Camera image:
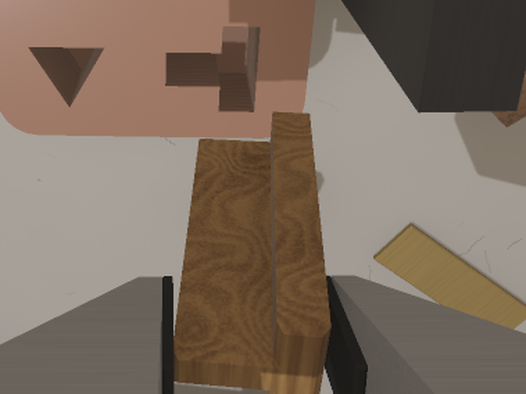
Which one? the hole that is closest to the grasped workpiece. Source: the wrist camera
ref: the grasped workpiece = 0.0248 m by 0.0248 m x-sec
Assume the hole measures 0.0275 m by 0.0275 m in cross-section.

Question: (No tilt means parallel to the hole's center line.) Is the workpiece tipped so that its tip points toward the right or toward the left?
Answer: Its tip points toward the right.

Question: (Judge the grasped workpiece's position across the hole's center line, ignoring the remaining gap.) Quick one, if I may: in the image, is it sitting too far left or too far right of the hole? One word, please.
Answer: right

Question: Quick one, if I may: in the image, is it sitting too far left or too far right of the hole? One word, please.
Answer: right

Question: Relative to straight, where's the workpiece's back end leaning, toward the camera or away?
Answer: It's leaning away from the camera.

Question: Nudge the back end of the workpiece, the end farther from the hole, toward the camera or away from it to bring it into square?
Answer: Toward the camera

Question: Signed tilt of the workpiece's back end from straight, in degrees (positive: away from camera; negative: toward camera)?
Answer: +6°

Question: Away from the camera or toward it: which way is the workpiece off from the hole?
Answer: away

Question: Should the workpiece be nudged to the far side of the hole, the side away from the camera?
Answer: No

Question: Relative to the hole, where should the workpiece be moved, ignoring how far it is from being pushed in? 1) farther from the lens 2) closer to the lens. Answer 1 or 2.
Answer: 2
